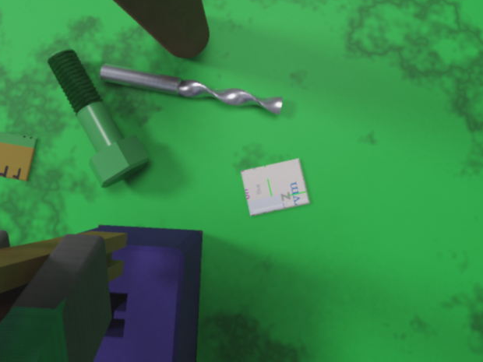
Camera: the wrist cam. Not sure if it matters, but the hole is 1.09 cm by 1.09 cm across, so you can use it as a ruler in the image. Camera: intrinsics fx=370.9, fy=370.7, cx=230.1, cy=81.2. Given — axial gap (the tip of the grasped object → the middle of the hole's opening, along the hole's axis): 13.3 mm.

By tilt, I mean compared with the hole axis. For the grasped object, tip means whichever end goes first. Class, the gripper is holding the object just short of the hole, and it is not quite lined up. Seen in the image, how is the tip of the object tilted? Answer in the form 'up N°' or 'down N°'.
down 2.4°
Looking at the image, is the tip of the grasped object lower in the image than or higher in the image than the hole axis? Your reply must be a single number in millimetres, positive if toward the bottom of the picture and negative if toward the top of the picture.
-18
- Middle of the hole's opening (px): x=106, y=314
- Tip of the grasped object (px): x=106, y=252
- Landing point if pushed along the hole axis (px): x=123, y=244
